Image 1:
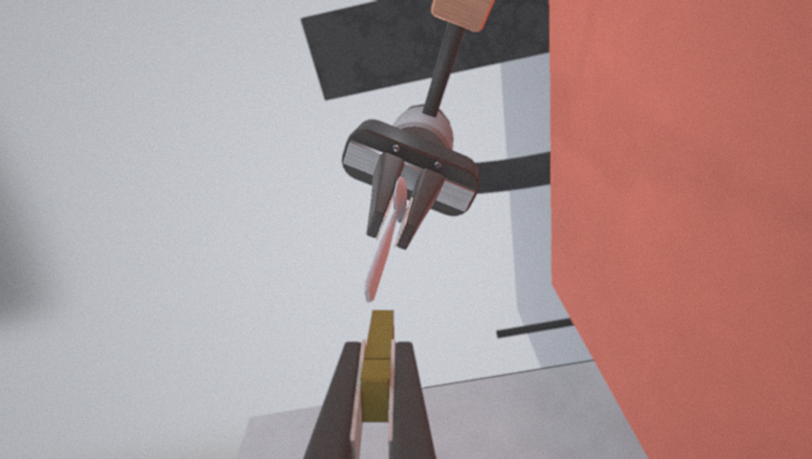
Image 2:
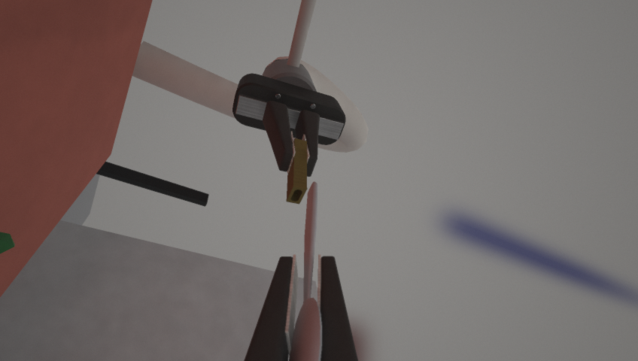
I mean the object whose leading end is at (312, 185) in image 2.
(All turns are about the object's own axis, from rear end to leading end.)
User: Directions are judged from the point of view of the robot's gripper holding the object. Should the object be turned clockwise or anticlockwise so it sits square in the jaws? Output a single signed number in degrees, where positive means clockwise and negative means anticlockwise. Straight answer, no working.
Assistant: -26
